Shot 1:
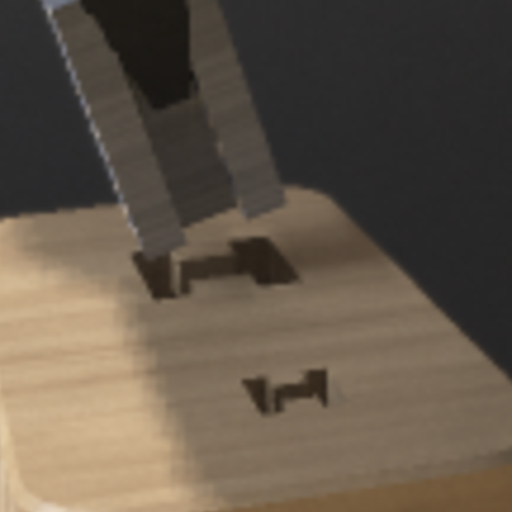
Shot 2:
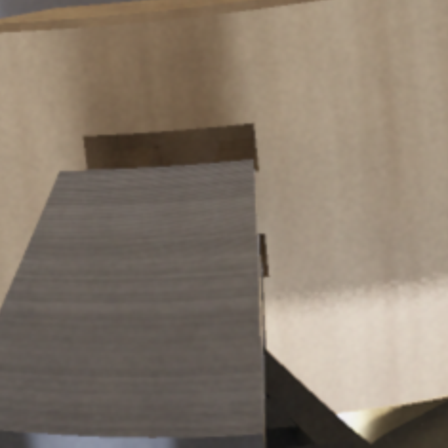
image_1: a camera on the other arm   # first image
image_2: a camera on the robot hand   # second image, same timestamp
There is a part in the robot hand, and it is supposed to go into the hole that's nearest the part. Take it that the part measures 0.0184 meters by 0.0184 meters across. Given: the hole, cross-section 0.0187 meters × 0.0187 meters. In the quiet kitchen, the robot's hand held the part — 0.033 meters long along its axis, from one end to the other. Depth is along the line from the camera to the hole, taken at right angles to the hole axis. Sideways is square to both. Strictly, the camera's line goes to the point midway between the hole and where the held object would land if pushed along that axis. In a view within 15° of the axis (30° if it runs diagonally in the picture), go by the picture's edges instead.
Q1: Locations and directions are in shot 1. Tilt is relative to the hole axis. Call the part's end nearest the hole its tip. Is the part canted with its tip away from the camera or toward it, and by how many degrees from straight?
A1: Tip away from the camera, 5.0°
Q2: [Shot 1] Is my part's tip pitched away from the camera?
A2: Yes.
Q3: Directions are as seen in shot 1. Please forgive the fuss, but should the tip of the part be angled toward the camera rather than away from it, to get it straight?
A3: Yes
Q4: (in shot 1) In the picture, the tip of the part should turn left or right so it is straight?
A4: left
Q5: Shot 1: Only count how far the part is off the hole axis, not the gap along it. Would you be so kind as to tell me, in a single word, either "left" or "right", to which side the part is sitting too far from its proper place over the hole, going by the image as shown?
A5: left
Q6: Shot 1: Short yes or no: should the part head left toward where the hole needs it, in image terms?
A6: No
